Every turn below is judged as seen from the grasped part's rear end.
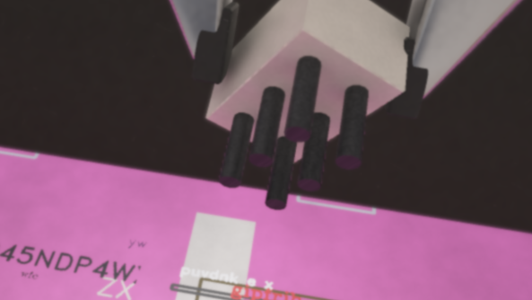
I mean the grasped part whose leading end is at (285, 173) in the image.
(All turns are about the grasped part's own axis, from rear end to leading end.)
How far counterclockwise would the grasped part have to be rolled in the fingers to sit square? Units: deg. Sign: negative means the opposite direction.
-28
